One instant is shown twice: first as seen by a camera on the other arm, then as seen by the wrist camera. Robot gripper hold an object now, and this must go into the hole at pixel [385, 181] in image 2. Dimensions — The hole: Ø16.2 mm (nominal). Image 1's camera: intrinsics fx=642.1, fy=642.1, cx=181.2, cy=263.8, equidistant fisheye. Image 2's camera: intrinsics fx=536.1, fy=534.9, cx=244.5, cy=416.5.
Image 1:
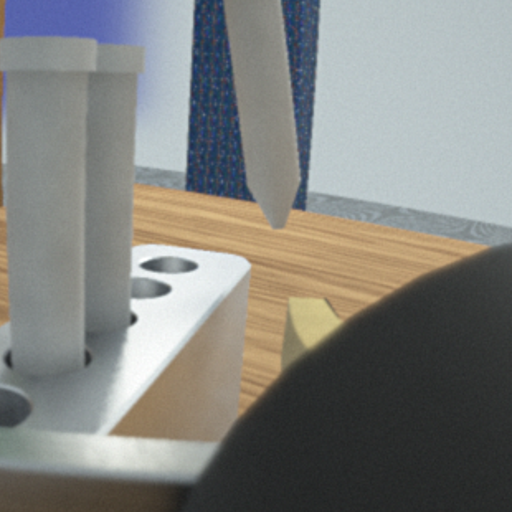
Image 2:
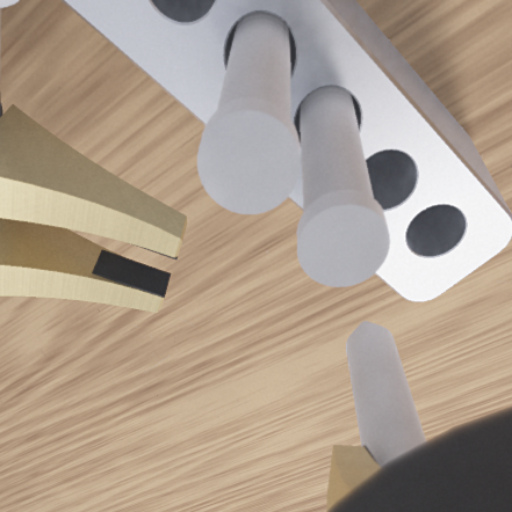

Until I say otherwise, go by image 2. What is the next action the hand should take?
Tilt the object's tail end 3° left and 12° to the far side, pivoting on its leading end. Shift the object 12.7 mm right and 35.5 mm to the near side. Then push it straight in.
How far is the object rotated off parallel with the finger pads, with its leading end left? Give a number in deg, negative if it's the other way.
-3
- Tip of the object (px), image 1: (278, 227)
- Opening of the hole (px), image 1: (137, 287)
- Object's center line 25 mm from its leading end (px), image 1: (268, 133)
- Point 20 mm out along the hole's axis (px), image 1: (140, 207)
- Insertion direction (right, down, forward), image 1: [-0.05, 0.96, 0.28]
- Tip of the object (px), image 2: (365, 326)
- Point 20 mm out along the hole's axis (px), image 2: (395, 220)
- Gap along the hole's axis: 13.6 mm
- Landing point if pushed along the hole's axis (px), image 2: (361, 298)
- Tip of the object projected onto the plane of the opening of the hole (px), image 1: (274, 277)
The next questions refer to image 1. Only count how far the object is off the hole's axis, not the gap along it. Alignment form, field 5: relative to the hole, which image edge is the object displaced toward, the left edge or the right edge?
Right edge
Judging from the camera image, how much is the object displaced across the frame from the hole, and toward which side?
34.4 mm toward the right
